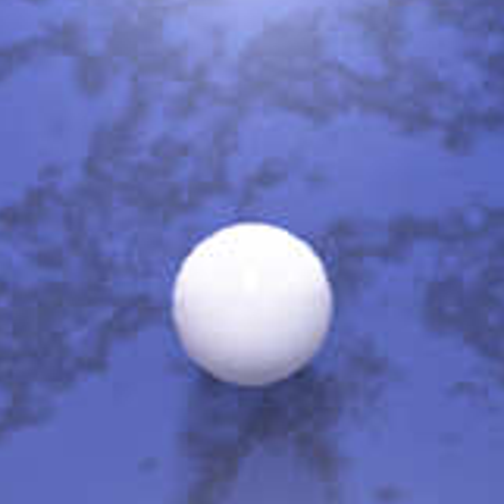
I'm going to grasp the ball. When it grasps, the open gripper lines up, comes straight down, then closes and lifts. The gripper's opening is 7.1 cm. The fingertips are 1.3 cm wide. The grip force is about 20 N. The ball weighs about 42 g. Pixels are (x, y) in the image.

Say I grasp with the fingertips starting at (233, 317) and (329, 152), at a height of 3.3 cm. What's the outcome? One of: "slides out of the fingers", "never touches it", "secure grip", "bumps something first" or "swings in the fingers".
bumps something first
